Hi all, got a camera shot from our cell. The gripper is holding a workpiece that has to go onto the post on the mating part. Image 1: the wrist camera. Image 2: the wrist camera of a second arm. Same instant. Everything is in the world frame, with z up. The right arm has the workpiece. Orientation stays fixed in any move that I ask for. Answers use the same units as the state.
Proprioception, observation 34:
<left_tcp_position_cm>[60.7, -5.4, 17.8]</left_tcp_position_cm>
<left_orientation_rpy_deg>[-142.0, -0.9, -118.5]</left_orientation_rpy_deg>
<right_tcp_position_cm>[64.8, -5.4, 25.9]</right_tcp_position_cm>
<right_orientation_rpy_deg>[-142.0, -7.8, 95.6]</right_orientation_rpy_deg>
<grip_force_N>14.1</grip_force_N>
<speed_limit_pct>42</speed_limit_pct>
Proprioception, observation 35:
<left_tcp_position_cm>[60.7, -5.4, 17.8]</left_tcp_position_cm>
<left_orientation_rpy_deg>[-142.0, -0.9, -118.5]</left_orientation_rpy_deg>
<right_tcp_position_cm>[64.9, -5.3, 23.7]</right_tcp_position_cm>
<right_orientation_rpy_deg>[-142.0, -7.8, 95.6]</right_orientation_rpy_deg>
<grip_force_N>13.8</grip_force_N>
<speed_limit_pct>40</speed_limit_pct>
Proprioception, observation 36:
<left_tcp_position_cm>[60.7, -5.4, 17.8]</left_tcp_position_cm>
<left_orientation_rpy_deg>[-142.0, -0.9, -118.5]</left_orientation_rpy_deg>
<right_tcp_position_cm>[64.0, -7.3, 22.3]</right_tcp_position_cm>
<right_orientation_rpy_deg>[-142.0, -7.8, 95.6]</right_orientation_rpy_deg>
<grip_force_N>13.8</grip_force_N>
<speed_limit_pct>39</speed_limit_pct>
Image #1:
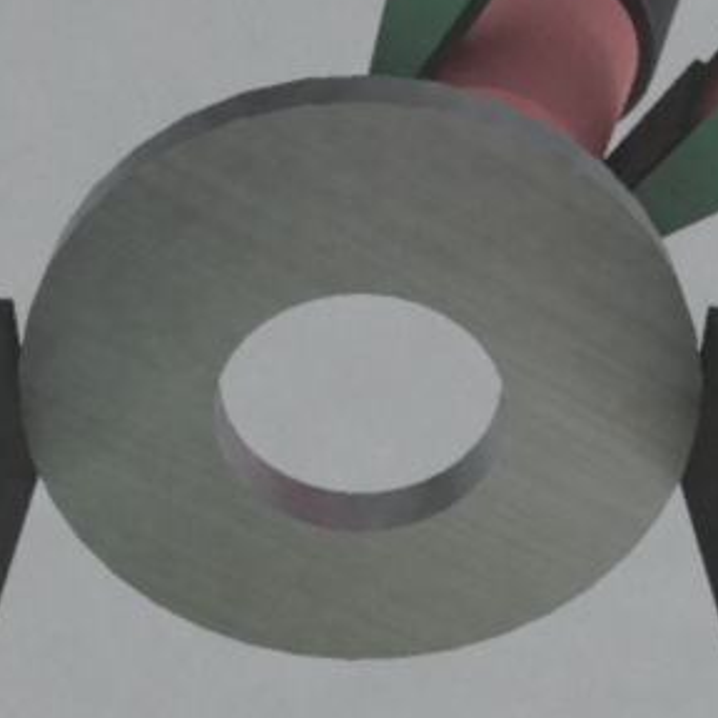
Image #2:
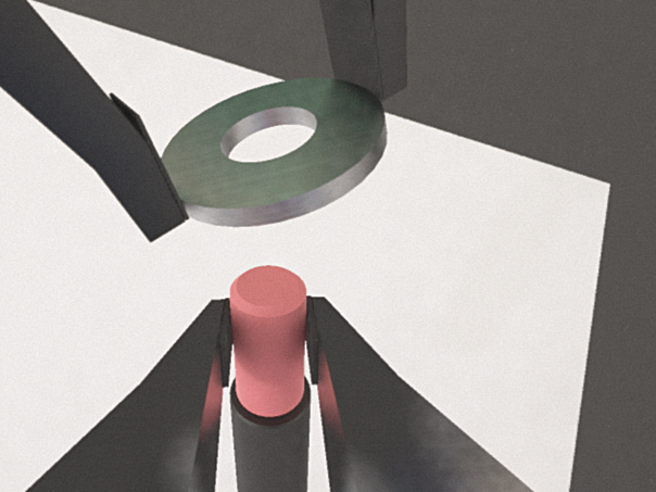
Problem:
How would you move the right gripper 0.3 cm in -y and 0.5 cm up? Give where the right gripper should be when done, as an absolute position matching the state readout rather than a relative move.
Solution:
[64.0, -7.6, 22.8]
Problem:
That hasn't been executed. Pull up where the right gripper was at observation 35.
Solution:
[64.9, -5.3, 23.7]
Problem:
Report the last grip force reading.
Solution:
13.8 N
